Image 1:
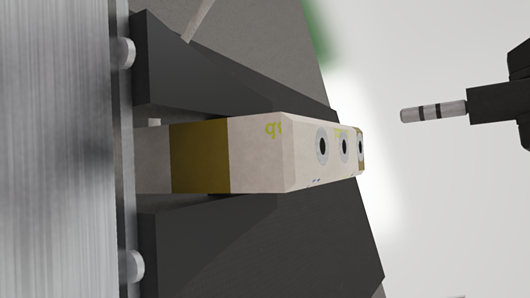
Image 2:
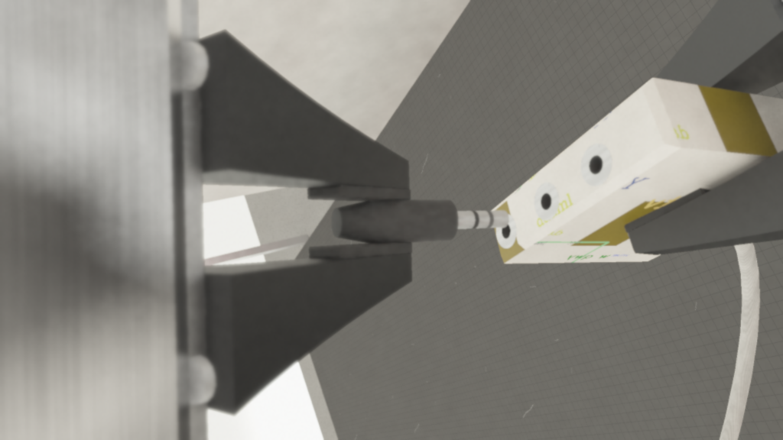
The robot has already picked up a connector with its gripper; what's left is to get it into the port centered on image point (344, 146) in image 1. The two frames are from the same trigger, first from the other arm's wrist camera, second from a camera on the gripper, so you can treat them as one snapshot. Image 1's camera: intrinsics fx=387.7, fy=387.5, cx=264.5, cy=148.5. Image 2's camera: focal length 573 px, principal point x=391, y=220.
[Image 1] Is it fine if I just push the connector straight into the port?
Not yet. Tilt the connector's rear end 3 deg down in the image, pivoting on its tip. Move the connector 6.4 mm down in the image and 3.0 mm away from the camera. Then push it straight in.

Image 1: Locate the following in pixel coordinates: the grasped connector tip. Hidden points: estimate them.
x=400, y=116

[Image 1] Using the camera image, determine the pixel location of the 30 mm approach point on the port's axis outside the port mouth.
x=475, y=138

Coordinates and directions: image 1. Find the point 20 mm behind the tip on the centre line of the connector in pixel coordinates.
x=500, y=102

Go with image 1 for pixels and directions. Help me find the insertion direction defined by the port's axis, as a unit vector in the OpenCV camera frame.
[-0.88, 0.06, 0.47]

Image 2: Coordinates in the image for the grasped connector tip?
x=505, y=218

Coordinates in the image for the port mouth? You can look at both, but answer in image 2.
x=546, y=201

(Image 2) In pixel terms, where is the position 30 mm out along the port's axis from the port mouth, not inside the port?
x=428, y=196

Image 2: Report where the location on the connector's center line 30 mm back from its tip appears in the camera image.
x=372, y=221

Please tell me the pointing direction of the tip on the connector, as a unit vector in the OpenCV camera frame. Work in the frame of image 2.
[0.90, -0.02, 0.44]

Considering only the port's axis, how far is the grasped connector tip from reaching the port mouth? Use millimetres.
14.9 mm

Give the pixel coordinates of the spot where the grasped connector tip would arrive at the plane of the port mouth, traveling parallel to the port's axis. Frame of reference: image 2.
x=562, y=220

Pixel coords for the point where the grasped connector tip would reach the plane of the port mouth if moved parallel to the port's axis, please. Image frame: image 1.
x=338, y=122

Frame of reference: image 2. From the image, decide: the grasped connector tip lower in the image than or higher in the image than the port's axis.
lower

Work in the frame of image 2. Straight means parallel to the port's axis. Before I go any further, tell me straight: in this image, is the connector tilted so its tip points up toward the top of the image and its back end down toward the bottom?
Yes

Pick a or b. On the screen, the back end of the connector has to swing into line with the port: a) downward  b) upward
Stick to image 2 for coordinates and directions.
b

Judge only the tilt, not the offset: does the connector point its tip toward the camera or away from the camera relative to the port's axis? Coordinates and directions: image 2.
away

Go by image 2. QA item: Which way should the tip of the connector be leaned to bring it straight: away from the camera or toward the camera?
The tip should be leaned 2° toward the camera.
